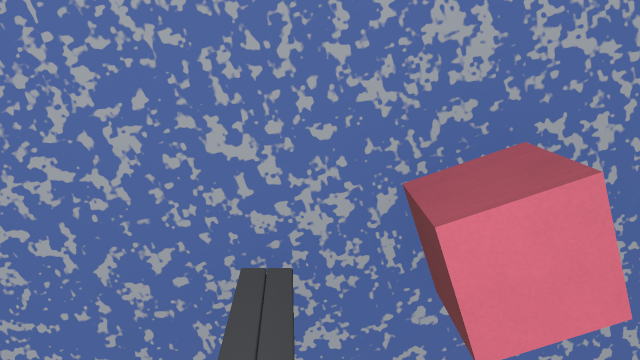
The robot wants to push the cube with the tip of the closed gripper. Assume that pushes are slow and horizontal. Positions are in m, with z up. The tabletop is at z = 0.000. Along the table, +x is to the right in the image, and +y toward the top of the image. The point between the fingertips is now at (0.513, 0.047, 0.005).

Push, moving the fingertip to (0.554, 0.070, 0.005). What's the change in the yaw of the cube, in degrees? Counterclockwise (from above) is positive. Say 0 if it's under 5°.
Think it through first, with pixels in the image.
The push goes from (268, 297) to (439, 204).
In the image, it goes mostly right.
The center of mass is at (503, 243). Projected to the push's height, it's at (486, 226).
The push's line passes above the center of mass.
Pushing right, above the center of mass, turns it clockwise.
Answer: -13
